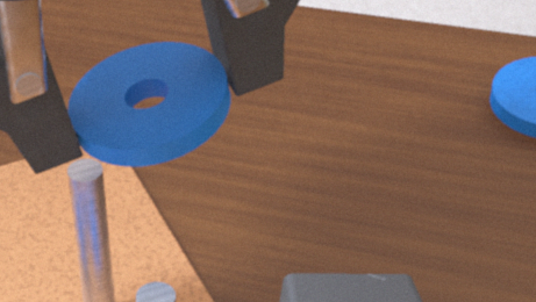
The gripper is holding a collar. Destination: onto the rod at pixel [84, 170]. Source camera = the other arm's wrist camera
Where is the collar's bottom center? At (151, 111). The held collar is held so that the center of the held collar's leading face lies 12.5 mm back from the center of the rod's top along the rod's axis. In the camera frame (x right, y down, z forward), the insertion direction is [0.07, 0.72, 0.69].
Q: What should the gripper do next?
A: Tilt the collar's upper end 10 deg right, pivoting on its bottom. Shift the collar 13.9 mm left and 0.7 mm toward the camera. Then push it straight on.
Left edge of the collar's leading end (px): (74, 129)
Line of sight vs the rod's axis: 50 deg
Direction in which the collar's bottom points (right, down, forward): [0.24, 0.67, 0.70]
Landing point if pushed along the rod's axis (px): (154, 161)
